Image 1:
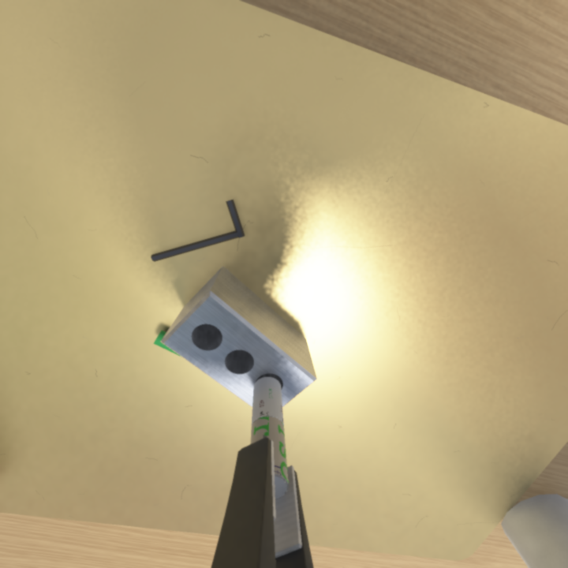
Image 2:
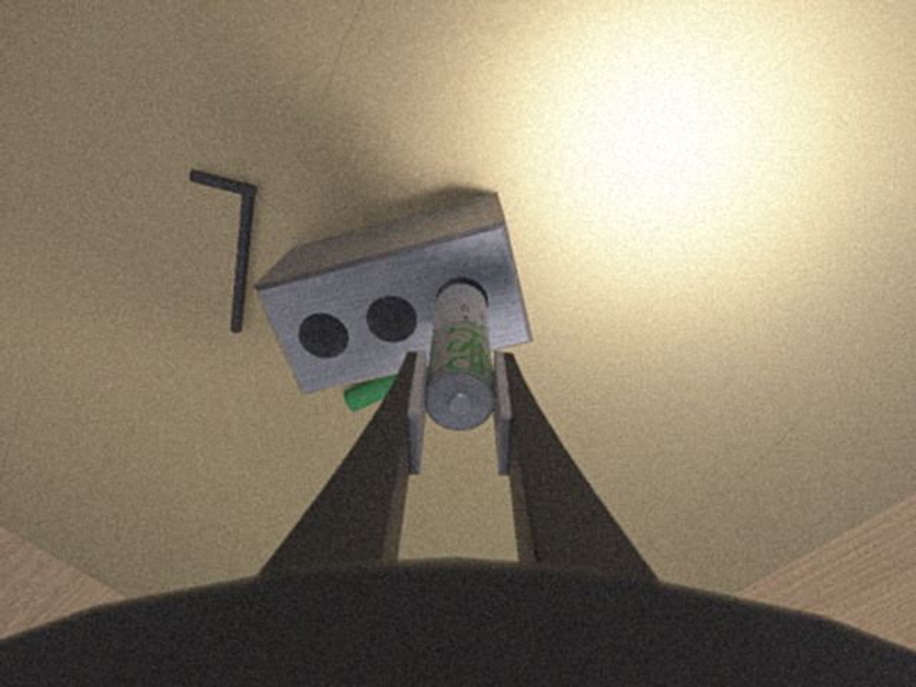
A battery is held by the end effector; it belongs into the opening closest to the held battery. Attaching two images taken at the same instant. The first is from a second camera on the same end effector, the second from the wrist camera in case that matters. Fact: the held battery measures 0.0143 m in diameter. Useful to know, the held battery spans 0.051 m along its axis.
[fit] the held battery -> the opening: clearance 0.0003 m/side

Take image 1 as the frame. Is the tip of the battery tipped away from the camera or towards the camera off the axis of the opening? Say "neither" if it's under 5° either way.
neither
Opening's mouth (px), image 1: x=269, y=384
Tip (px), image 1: x=267, y=387
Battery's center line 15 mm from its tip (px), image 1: x=267, y=410
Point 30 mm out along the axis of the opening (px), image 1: x=270, y=434
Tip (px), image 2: x=460, y=307
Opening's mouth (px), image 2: x=462, y=302
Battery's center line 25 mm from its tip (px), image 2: x=460, y=347
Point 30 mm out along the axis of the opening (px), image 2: x=461, y=349
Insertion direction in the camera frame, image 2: [0.01, -0.44, 0.90]
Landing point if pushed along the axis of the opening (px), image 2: x=460, y=305
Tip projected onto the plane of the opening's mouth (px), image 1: x=267, y=385
